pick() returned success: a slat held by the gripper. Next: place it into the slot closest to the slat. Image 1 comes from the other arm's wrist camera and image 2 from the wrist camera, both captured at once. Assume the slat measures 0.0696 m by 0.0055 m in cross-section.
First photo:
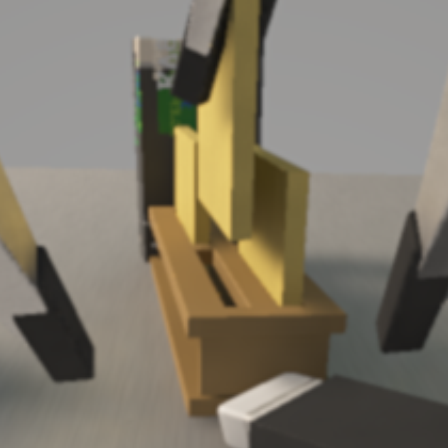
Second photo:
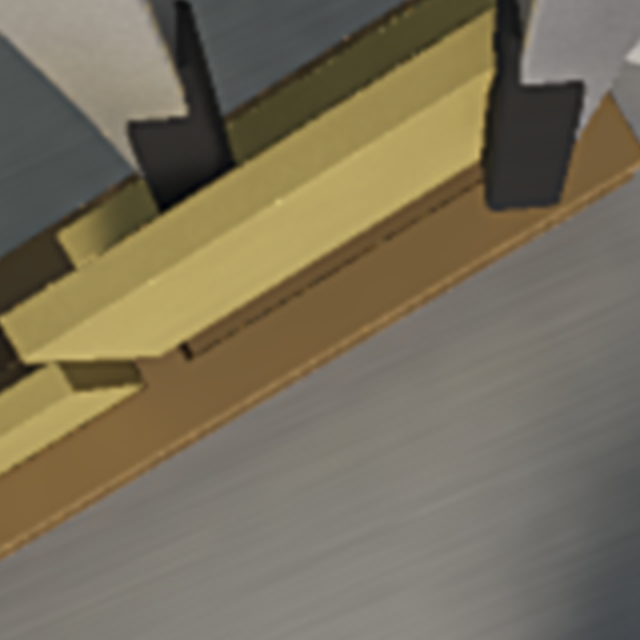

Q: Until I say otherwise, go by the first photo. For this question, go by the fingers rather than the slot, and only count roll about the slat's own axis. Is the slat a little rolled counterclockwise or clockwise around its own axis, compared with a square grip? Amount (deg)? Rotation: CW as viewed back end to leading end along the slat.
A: Counterclockwise, 25.9°
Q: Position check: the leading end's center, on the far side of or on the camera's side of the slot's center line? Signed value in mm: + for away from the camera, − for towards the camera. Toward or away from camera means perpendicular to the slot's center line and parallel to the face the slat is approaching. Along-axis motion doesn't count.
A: 0
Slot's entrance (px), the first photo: (219, 274)
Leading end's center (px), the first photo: (221, 216)
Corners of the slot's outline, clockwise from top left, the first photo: (196, 249), (213, 249), (249, 306), (226, 307)
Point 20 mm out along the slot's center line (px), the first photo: (219, 204)
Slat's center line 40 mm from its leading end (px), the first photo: (223, 60)
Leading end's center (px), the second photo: (348, 217)
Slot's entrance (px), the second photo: (363, 228)
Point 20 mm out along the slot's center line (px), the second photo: (349, 217)
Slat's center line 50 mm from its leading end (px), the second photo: (294, 173)
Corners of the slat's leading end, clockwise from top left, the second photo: (140, 324), (546, 72), (566, 105), (158, 355)
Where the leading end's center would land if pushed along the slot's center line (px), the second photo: (360, 227)
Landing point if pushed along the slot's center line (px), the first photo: (220, 273)
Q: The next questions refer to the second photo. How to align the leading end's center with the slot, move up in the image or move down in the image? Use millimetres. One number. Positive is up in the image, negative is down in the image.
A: 0
